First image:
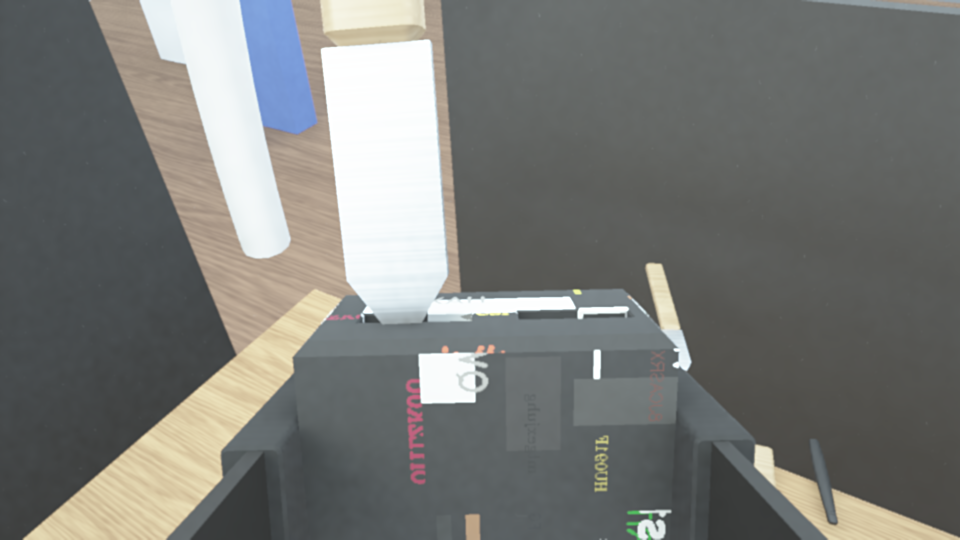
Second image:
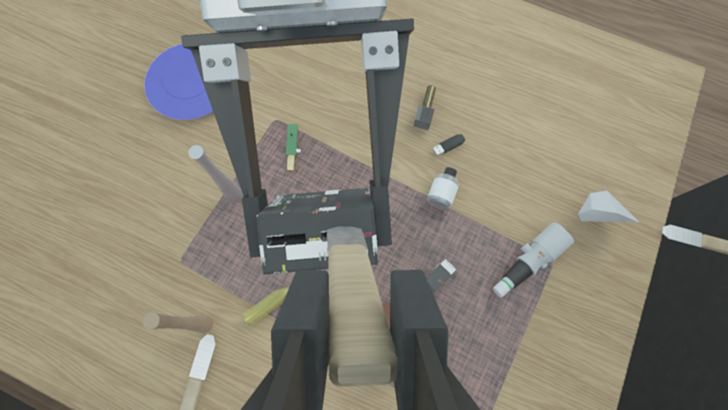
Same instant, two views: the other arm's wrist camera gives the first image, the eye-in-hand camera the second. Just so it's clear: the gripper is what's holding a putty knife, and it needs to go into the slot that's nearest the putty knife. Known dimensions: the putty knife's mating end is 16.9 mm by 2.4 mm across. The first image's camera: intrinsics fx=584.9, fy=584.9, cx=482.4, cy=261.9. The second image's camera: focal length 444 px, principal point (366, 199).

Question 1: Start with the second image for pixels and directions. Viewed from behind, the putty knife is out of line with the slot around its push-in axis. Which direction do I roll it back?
Counterclockwise
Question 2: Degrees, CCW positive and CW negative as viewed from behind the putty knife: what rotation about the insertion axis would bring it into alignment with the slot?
4°
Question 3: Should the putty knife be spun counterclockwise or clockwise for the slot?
Counterclockwise
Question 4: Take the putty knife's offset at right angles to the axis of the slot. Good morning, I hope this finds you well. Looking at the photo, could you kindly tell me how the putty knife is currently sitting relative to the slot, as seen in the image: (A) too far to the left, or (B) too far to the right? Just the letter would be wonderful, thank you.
B
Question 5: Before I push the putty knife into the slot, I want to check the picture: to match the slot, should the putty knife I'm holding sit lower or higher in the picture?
lower
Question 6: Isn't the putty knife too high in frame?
Yes
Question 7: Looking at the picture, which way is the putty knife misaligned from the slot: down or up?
Up
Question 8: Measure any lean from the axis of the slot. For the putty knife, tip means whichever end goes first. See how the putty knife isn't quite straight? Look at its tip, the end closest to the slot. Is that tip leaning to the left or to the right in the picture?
Left
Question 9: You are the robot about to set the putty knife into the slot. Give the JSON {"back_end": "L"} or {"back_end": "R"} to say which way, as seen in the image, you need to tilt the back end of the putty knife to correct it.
{"back_end": "L"}
